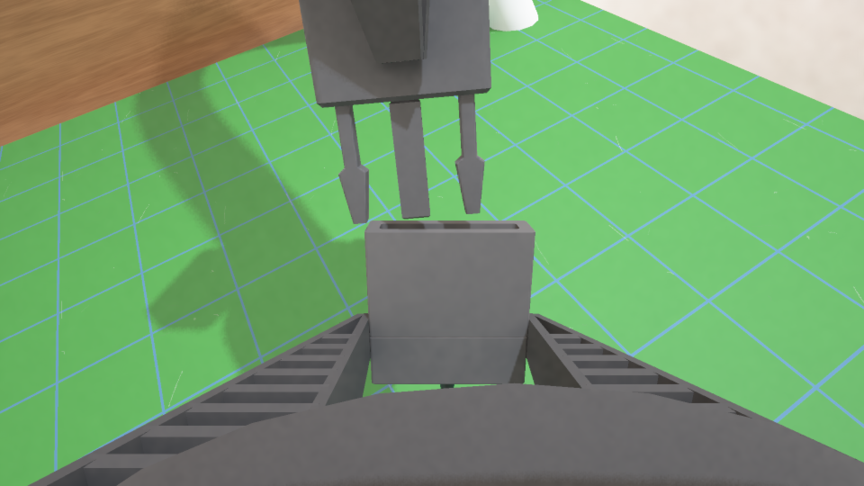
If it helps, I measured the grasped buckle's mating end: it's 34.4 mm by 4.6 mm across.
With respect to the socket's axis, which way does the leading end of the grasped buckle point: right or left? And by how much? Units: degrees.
5° right
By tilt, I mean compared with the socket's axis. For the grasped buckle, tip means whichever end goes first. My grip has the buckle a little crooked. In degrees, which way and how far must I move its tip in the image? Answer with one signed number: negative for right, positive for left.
5°
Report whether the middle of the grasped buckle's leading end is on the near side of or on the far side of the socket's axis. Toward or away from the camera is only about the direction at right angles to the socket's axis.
Near side
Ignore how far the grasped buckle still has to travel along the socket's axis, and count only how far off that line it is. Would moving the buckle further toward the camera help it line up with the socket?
No
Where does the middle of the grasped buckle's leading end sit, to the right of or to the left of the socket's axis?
Left
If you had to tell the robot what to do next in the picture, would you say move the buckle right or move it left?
I'd say move it right.
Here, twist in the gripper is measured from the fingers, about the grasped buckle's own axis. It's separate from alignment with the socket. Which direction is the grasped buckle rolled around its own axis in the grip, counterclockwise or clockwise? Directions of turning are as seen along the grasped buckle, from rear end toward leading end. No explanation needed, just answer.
Counterclockwise
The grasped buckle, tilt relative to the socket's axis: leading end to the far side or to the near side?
Far side
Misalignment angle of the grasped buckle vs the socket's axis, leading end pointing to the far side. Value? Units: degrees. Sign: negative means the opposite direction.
4
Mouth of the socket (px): (449, 226)
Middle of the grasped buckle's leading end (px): (416, 215)
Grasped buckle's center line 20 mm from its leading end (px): (408, 133)
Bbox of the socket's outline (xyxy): [378, 223, 520, 228]
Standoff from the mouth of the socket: 3 mm
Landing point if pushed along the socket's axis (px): (416, 229)
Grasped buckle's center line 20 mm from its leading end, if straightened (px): (415, 132)
